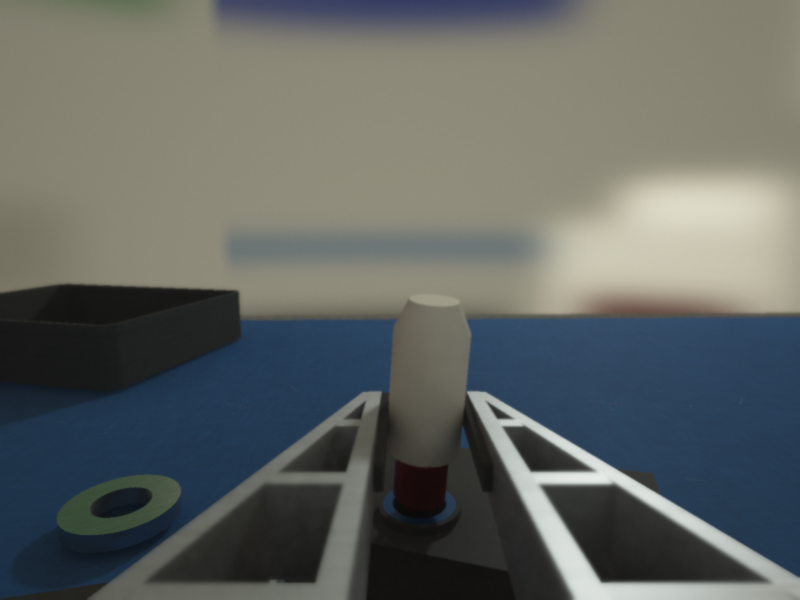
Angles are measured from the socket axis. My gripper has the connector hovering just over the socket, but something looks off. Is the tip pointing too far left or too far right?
Too far left.

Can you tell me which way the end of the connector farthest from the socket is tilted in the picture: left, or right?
Right

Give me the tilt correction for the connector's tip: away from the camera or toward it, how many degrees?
Toward the camera, 4°

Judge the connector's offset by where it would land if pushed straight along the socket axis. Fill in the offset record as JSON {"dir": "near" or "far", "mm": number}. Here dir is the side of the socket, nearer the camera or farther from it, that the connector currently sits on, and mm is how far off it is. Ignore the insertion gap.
{"dir": "near", "mm": 3}

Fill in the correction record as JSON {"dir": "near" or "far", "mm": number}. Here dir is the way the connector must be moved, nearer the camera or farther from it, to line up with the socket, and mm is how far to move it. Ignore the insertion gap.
{"dir": "far", "mm": 3}
